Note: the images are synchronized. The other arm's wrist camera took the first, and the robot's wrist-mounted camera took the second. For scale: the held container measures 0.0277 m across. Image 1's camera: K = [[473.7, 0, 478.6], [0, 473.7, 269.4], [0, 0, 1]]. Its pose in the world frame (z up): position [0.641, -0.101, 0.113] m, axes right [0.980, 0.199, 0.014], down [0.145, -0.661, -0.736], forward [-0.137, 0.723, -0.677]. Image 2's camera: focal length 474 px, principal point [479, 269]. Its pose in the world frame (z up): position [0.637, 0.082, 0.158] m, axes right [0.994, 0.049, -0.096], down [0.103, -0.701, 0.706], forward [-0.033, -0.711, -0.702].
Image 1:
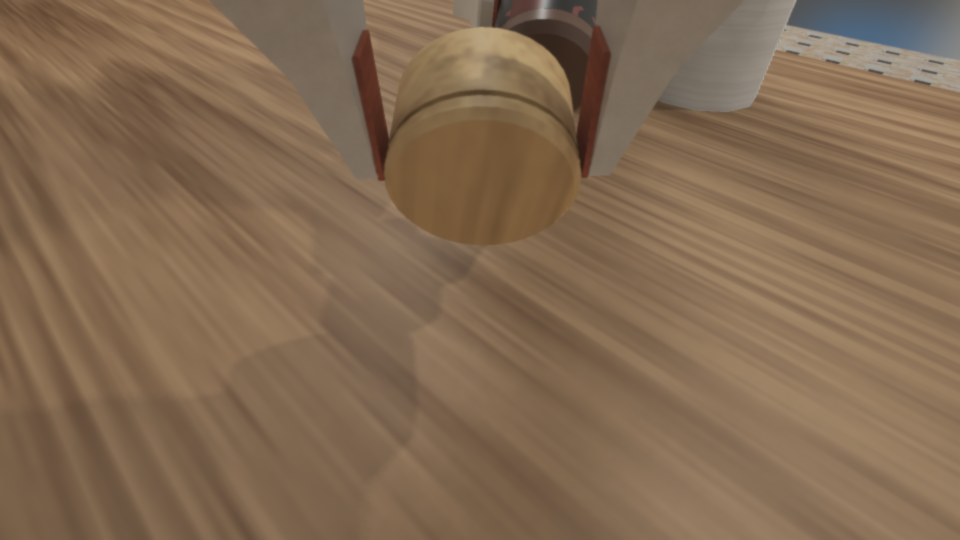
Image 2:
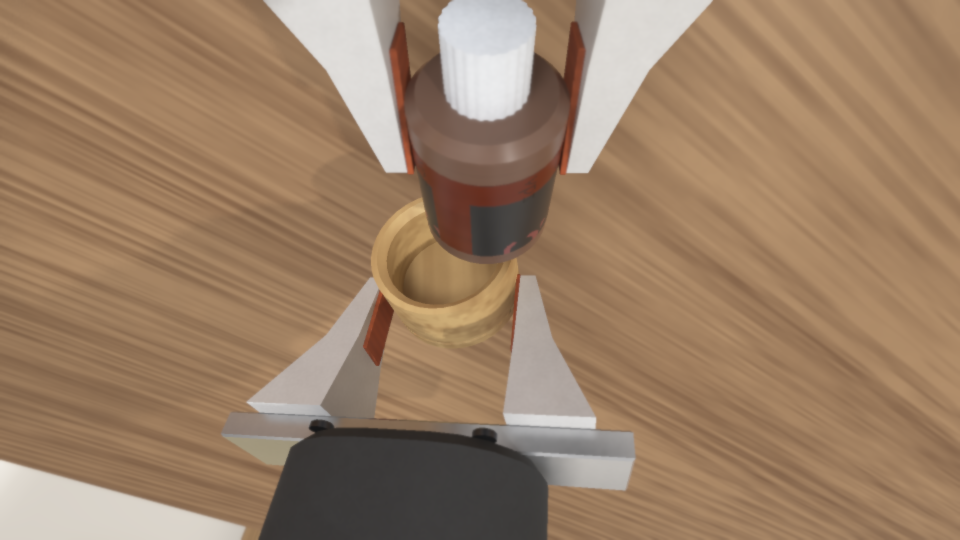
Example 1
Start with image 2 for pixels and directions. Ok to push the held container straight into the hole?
No. Swing the held container's tail end 6.6° left and 6.3° away from the camera, pivoting on its leading end. Move the held container 13.2 mm left and 3.8 mm away from the camera. Then guide it straight in.
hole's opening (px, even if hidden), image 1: [483, 110]
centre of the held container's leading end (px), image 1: [542, 79]
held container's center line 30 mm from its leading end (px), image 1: [554, 3]
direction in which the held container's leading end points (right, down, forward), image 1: [-0.16, 0.86, -0.48]
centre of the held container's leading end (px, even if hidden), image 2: [486, 215]
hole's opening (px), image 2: [441, 248]
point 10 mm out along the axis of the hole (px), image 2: [431, 226]
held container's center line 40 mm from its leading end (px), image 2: [486, 78]
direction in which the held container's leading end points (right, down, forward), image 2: [0.01, 0.44, 0.90]
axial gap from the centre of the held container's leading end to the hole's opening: 12.3 mm
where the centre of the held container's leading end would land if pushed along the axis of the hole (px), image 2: [493, 244]
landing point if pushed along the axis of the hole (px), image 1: [545, 114]
